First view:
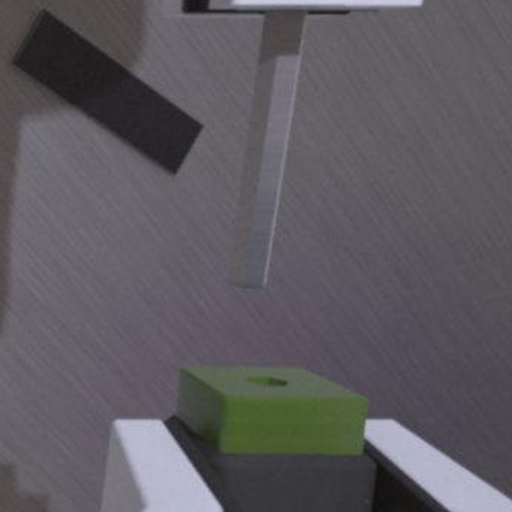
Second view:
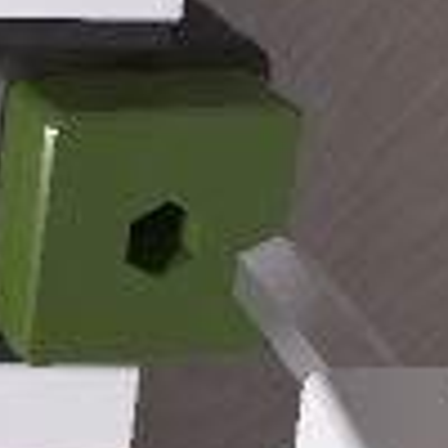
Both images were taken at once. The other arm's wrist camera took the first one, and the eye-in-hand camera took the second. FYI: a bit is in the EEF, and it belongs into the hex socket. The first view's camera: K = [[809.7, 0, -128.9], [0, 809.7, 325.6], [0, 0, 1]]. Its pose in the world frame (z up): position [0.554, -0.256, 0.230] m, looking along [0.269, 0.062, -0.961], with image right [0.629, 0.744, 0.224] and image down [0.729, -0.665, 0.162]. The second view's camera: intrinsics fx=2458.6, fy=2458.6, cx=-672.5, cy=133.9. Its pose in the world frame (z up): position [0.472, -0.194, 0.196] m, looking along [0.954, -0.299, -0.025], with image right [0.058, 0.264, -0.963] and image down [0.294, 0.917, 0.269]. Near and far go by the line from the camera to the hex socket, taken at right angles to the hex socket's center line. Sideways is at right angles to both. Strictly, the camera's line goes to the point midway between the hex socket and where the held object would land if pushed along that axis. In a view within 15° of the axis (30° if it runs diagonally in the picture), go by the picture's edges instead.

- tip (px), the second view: (270, 272)
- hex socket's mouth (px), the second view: (163, 240)
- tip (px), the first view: (246, 283)
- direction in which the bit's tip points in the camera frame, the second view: [0.01, -0.38, 0.93]
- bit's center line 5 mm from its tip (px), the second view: (303, 313)
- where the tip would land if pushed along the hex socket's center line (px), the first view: (237, 380)
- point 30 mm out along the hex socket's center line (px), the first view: (290, 129)
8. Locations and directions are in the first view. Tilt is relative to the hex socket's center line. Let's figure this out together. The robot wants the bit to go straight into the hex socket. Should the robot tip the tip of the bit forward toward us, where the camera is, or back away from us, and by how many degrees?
Forward toward us, 6 degrees.
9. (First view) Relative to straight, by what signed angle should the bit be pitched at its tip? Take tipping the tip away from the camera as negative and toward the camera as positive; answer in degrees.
+6°
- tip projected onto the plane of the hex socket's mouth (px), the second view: (176, 186)
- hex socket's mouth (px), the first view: (267, 381)
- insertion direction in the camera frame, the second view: [-0.11, -0.37, 0.92]
